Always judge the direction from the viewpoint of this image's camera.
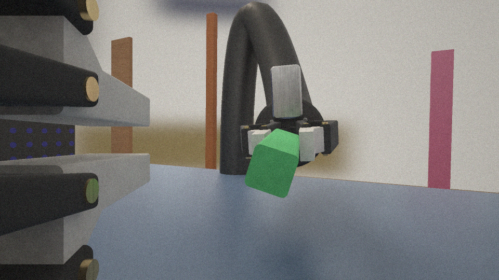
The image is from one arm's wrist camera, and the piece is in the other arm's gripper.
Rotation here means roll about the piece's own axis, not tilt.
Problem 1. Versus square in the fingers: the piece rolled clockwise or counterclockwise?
Clockwise
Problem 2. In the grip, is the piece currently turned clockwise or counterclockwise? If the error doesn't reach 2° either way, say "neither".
Clockwise
